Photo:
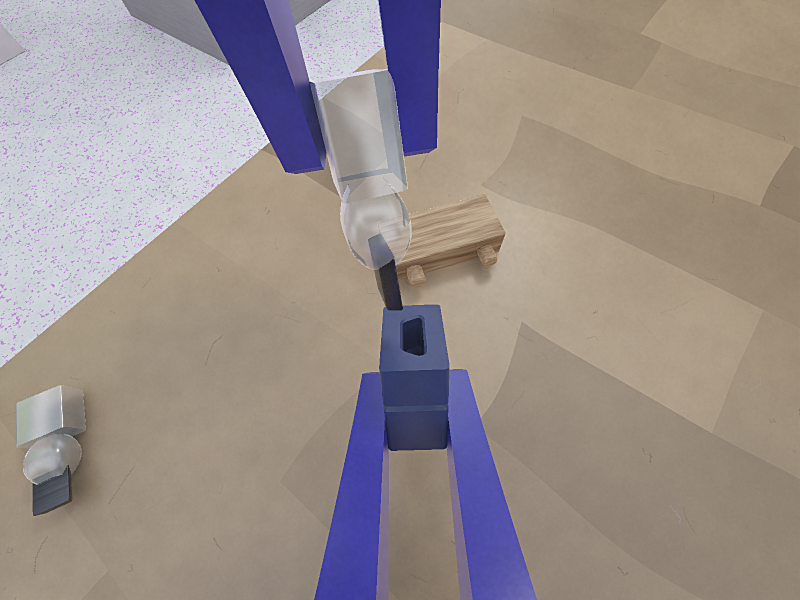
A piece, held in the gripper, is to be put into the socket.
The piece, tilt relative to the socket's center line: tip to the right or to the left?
right
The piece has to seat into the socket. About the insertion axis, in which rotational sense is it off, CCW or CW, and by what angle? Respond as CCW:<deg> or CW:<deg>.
CCW:15
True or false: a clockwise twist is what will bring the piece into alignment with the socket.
True
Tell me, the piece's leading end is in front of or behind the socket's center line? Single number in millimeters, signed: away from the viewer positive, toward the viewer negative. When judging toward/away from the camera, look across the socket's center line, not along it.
1.9
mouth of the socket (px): (412, 334)
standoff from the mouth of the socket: 8.9 mm
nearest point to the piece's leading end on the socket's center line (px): (411, 301)
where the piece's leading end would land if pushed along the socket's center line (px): (392, 330)
